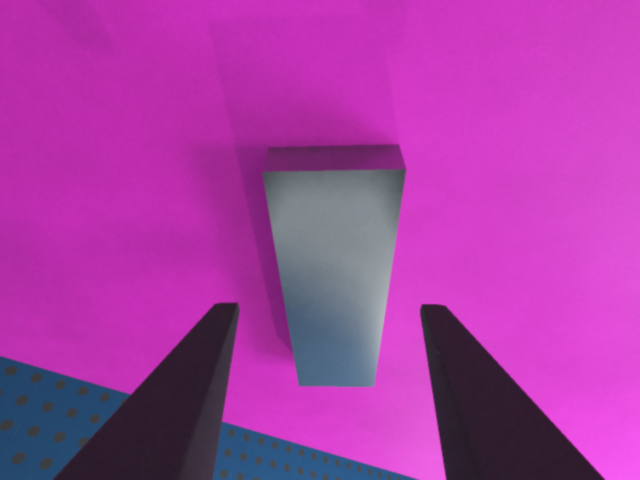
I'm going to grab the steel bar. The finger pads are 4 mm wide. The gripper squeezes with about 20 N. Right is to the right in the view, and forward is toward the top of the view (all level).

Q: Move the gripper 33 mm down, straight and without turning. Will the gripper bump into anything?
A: Yes

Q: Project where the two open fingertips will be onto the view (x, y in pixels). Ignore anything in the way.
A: (255, 234) and (404, 235)

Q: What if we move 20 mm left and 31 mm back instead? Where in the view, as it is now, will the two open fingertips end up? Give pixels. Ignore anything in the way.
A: (196, 356) and (347, 358)

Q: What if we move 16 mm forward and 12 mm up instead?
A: (219, 307) and (442, 309)
